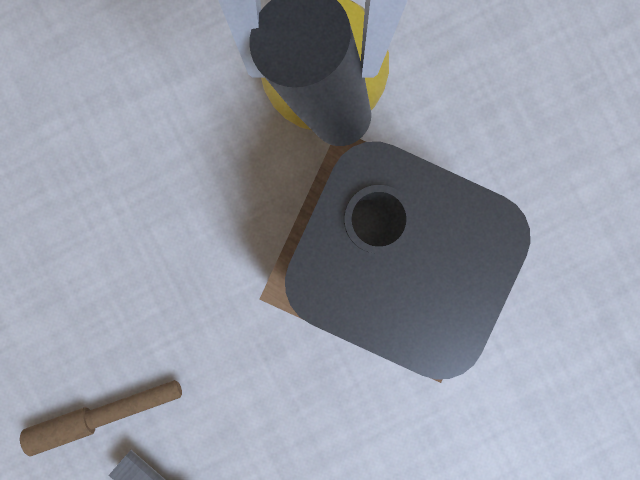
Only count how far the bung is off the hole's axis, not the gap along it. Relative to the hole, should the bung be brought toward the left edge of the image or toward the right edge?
It should be brought toward the right edge.
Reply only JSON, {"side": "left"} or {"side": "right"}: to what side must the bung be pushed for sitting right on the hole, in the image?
{"side": "right"}
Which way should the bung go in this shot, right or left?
It should go right.
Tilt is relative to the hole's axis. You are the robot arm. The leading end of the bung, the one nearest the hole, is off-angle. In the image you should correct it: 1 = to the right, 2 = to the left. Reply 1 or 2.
2
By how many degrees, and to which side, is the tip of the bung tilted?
12° to the right
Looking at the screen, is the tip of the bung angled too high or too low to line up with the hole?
Too low
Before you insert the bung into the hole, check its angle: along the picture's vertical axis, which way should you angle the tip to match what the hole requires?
Up
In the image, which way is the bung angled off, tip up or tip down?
Tip down
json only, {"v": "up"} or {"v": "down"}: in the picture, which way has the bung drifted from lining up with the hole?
{"v": "up"}
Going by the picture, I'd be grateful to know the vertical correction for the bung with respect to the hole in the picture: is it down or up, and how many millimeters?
Down, 19 mm
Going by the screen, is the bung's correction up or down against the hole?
The correction is down on the screen.
